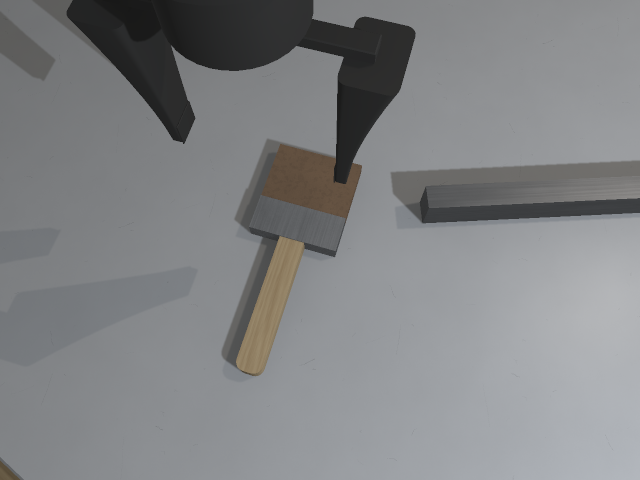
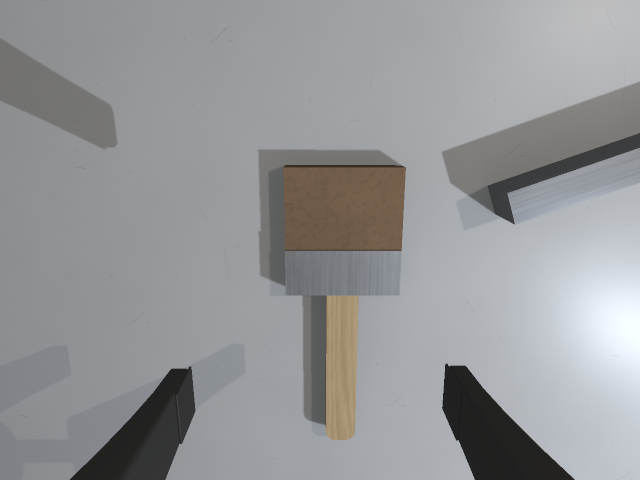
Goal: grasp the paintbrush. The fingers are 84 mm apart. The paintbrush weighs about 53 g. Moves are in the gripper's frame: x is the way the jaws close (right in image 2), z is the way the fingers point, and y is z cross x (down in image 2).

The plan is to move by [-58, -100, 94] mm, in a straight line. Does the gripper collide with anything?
No.

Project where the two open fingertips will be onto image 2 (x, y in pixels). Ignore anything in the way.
[107, 92] and [283, 91]

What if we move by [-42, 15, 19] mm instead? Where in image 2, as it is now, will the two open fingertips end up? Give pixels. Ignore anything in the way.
[98, 396] and [317, 393]

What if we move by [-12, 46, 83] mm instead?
[217, 374] and [373, 373]

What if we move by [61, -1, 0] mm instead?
[376, 383] and [625, 380]

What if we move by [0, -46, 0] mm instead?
[181, 258] and [452, 256]

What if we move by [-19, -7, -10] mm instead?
[121, 388] and [391, 384]

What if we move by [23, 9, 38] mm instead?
[273, 355] and [471, 352]

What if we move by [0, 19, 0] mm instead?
[197, 436] and [440, 434]
